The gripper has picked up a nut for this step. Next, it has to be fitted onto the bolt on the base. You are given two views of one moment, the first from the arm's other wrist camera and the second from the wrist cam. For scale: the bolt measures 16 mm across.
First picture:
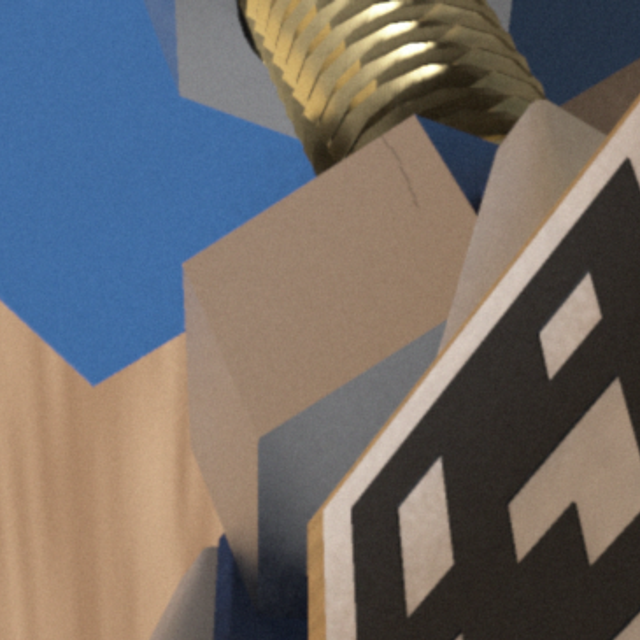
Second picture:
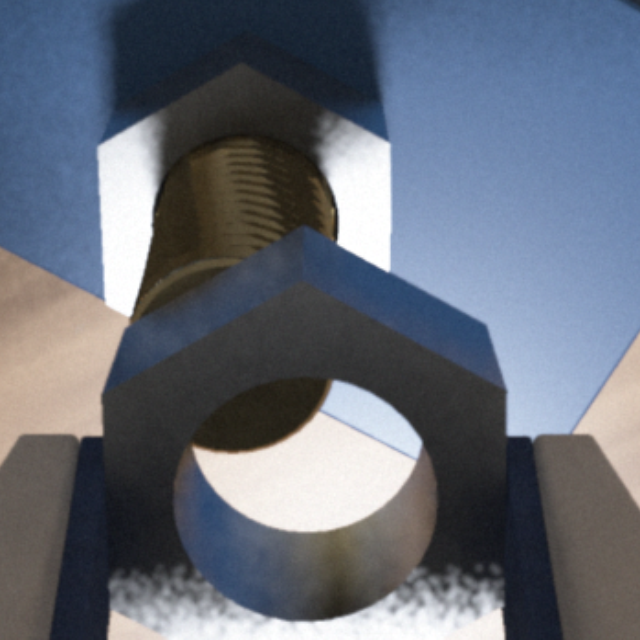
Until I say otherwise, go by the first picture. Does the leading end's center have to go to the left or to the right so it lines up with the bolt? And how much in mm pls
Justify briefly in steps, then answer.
Leading end at (394, 312), bolt at (489, 247)
Gap along the axis ≈ 1.6 mm
Pushed straight on, it lands at (386, 295)
Its miss has a component of 113.8 px to the left
Scale that way ≈ 16.45 px/mm
Offset = 113.8 / 16.45 = 6.9 mm
Final answer: 6.9 mm right
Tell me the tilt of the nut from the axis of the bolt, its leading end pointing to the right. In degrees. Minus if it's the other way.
-3
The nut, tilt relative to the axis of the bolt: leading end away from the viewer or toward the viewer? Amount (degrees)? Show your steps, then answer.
If it were straight, the nut would be seen about 45° from end-on
It's seen about 49° from end-on
Its tail end leans 49 - 45 = 4° away from the viewer, so its leading end points toward the viewer
Final answer: 4° toward
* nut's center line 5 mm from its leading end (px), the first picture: (424, 369)
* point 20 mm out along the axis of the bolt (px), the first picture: (616, 483)
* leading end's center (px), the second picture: (306, 423)
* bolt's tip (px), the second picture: (230, 360)
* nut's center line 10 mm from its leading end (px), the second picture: (305, 479)
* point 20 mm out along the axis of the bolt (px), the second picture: (215, 493)
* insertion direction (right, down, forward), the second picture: [0.00, -0.31, 0.95]
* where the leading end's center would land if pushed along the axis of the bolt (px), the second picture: (306, 413)
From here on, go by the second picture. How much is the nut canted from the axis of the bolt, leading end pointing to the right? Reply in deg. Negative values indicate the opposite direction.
0
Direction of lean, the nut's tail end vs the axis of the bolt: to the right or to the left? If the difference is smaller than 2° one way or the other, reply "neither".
neither
